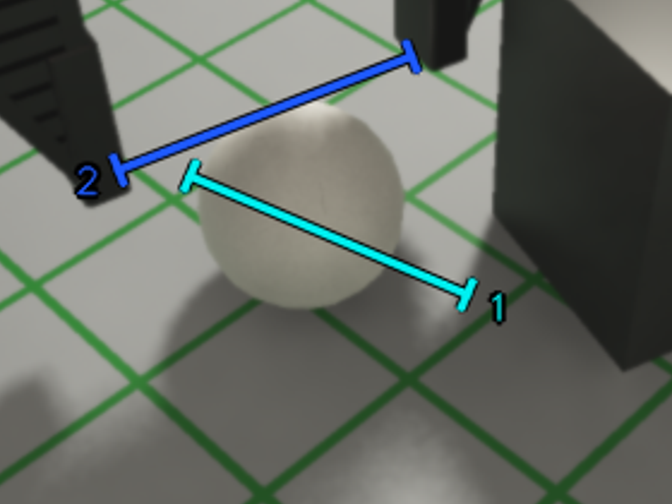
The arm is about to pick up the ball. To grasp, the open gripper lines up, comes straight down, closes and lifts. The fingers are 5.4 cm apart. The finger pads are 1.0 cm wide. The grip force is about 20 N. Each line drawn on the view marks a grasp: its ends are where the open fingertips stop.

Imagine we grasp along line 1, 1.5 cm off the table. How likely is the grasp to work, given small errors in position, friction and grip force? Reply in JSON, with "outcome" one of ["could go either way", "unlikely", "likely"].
{"outcome": "likely"}
